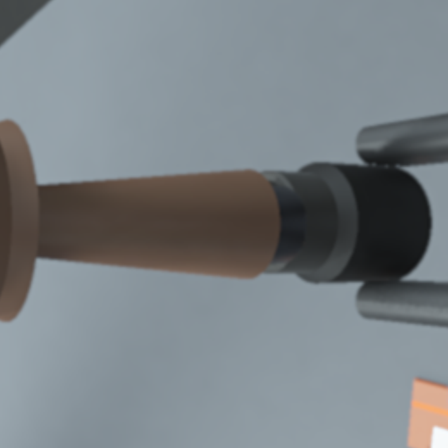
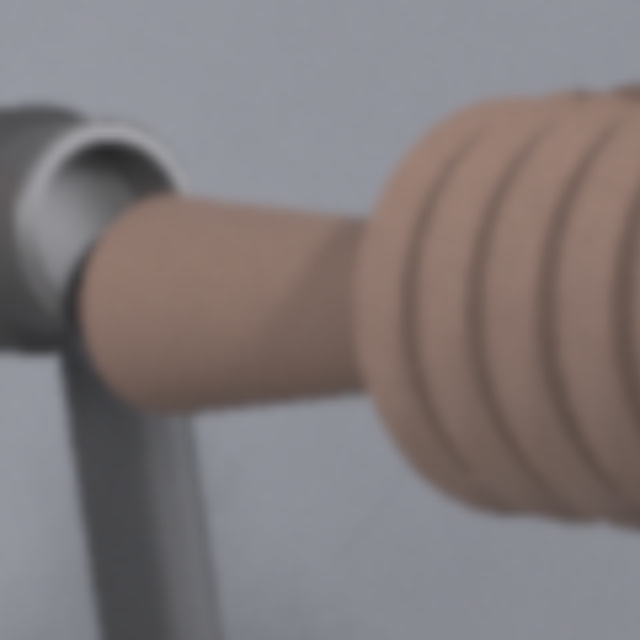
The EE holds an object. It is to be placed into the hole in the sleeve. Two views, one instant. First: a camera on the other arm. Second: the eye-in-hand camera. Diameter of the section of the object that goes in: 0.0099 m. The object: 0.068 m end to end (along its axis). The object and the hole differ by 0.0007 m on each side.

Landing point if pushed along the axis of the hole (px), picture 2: (119, 305)
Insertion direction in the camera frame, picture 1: [0.88, 0.00, 0.47]
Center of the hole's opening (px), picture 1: (264, 222)
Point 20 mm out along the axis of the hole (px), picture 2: (303, 217)
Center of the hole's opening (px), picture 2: (112, 227)
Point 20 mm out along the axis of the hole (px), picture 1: (130, 220)
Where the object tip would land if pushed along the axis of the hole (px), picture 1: (287, 224)

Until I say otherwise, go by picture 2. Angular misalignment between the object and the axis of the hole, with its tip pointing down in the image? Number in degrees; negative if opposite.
0
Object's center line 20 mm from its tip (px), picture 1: (144, 223)

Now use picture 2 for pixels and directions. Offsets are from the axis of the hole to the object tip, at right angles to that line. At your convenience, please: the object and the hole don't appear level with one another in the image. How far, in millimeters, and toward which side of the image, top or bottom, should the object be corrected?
Toward the top, 5.0 mm

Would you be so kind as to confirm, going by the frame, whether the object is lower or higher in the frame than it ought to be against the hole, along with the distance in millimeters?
Lower, 5.0 mm
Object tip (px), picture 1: (283, 224)
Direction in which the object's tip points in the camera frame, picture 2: [-0.50, -0.01, 0.87]

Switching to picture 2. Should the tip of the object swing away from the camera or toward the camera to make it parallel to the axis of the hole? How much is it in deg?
0°
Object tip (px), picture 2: (125, 305)

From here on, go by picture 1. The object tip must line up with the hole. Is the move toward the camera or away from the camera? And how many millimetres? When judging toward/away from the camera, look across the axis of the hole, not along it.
Away, 5.0 mm
